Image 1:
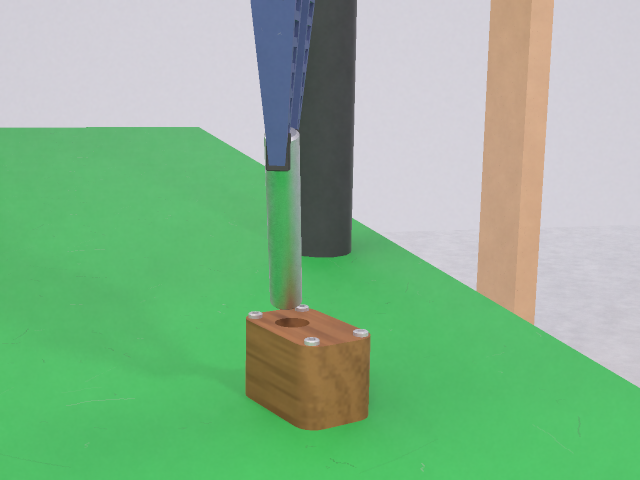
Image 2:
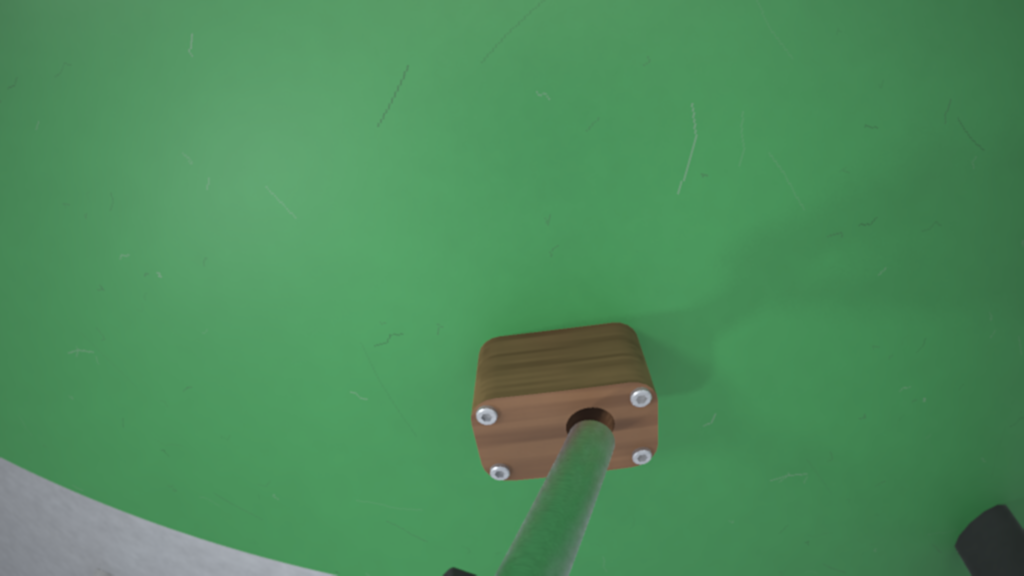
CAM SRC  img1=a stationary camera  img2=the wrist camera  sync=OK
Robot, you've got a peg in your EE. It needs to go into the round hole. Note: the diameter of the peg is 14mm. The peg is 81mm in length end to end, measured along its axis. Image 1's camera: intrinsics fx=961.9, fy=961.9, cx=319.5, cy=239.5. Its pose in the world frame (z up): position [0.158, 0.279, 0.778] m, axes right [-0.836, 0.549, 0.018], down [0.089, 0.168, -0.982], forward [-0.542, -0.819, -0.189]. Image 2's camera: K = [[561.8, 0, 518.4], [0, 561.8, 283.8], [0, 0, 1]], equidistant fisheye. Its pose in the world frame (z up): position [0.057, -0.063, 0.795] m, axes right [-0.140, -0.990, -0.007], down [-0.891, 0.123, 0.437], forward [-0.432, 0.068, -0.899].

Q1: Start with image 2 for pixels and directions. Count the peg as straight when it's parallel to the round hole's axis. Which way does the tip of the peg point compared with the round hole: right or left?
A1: Right

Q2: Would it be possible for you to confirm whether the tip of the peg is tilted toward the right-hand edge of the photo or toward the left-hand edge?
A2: It is tilted toward the right-hand edge.

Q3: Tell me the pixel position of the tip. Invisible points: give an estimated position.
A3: (592, 439)

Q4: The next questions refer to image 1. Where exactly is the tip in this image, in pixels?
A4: (286, 302)

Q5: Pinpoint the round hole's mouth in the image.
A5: (292, 322)

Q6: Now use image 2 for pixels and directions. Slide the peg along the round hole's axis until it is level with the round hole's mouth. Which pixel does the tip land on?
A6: (589, 418)

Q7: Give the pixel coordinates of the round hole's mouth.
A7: (590, 426)

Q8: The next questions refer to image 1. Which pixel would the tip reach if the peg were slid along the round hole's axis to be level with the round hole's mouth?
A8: (286, 323)

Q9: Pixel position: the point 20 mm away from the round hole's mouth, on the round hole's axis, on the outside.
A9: (292, 278)

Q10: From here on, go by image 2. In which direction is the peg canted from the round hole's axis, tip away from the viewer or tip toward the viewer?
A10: Away

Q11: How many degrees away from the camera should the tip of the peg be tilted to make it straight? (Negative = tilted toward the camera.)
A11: -13°

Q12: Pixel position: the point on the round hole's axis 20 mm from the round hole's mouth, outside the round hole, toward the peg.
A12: (596, 471)

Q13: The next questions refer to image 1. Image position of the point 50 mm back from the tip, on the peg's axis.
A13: (283, 201)

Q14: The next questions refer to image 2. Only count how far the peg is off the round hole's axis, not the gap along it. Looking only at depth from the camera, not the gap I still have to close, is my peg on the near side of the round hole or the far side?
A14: It's on the near side.

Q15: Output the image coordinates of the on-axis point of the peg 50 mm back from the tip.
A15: (544, 550)
